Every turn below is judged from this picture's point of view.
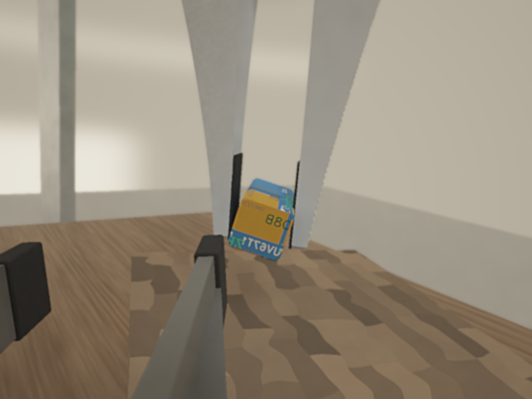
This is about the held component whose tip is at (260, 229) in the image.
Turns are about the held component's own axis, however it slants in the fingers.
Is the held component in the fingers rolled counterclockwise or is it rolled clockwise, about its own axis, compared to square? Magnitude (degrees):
14° clockwise
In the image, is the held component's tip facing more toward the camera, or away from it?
Toward
